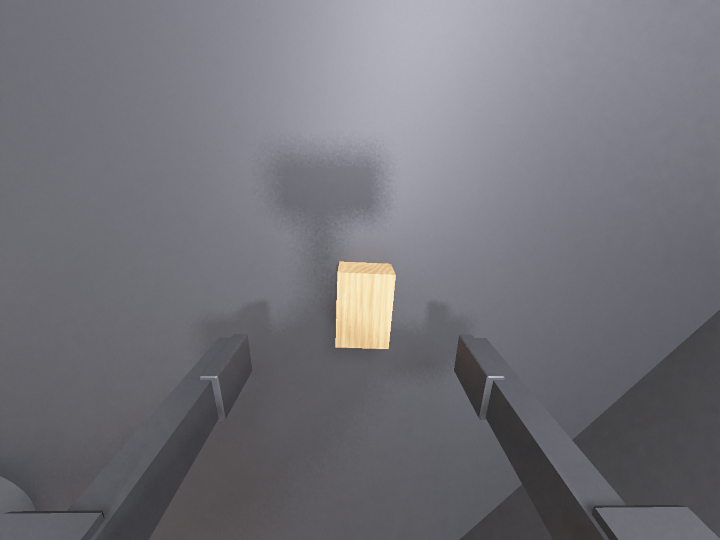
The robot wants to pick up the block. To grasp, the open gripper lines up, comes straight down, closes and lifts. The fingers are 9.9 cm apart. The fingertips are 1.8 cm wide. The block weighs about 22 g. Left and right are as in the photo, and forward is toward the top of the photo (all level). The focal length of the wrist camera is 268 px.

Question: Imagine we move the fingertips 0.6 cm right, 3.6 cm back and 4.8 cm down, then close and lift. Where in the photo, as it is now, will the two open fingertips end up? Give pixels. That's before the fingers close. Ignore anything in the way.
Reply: (291, 355) and (433, 355)

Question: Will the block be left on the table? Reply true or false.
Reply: true
